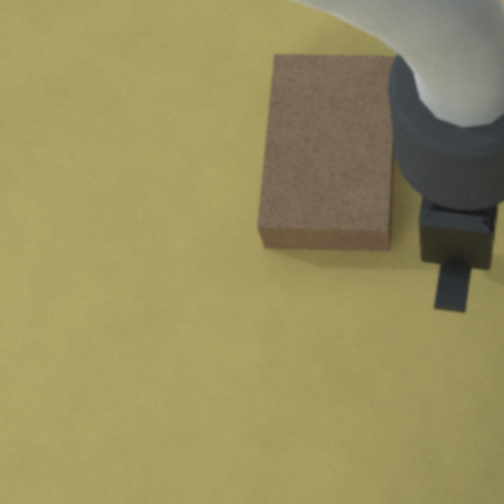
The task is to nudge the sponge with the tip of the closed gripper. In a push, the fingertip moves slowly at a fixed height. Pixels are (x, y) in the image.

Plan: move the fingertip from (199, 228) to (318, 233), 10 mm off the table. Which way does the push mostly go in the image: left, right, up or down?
right

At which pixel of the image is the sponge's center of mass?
(331, 150)

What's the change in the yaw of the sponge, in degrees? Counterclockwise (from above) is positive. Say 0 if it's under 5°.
23
